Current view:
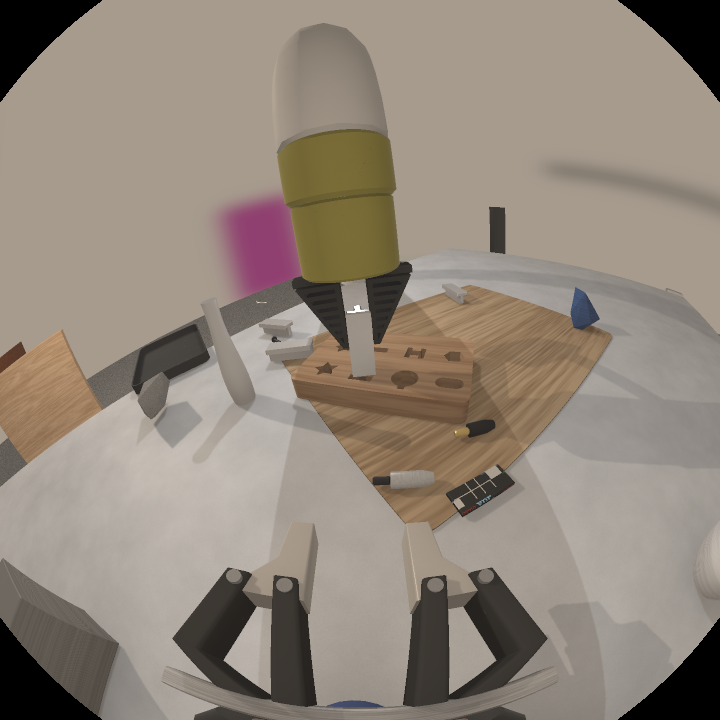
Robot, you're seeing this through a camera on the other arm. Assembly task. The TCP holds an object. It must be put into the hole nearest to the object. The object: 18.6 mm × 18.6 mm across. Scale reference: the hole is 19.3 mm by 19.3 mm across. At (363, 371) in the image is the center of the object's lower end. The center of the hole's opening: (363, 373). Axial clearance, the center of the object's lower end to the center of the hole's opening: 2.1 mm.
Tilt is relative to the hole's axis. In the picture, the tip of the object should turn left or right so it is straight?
right
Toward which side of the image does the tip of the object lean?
Left
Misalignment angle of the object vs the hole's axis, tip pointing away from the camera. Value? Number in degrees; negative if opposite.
-3
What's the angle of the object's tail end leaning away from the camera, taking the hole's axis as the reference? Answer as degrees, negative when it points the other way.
+3
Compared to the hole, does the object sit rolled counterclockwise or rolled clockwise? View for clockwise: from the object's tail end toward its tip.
Counterclockwise
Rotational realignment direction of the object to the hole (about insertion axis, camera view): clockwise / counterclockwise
clockwise
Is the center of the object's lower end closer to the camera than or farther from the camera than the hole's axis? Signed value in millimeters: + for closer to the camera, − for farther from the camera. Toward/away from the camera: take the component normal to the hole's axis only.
+1
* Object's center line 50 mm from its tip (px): (358, 314)
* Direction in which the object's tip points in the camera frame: [0.09, 0.88, 0.47]
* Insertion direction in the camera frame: [0.13, 0.85, 0.51]
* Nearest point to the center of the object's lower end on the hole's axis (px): (362, 371)
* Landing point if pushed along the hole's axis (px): (364, 373)
